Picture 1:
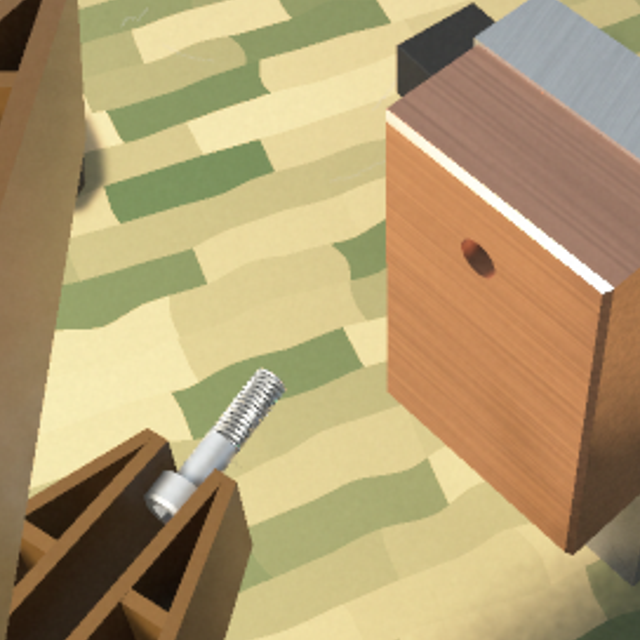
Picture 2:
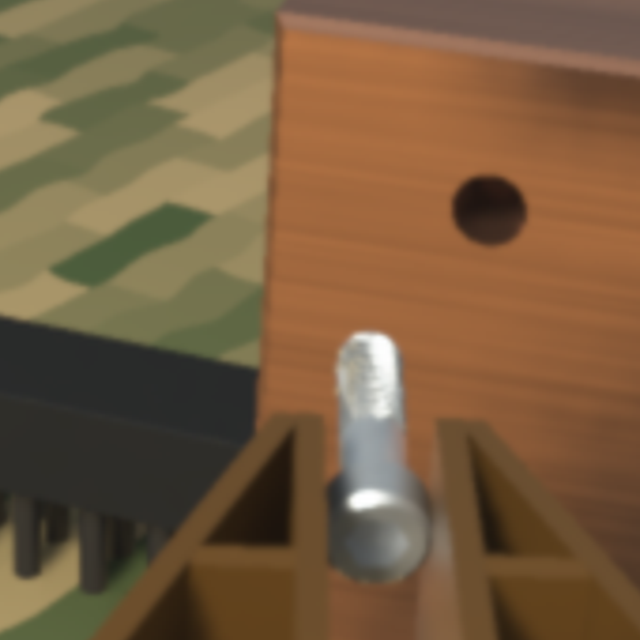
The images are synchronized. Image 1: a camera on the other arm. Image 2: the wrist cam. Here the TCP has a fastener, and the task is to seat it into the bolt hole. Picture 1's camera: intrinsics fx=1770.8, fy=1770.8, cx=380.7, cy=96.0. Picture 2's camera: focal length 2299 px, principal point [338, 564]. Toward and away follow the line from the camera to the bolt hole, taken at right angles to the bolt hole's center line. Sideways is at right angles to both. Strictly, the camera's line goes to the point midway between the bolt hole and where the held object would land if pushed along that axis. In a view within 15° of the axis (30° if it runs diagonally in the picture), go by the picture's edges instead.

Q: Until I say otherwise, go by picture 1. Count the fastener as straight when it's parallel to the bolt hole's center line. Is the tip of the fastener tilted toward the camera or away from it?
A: away
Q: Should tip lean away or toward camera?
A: toward
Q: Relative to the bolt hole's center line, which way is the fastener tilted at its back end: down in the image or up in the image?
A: Down
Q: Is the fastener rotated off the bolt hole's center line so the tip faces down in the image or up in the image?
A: Up
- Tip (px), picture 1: [271, 380]
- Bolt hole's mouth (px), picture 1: [478, 258]
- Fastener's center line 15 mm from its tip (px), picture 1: [188, 486]
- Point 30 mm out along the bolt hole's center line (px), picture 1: [284, 409]
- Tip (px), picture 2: [369, 359]
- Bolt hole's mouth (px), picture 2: [489, 210]
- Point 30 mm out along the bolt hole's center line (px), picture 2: [408, 401]
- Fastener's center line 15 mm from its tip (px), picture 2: [375, 502]
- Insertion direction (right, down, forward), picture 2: [0.22, -0.52, 0.83]
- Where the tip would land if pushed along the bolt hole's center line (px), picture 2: [454, 178]
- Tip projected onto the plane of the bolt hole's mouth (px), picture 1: [462, 234]
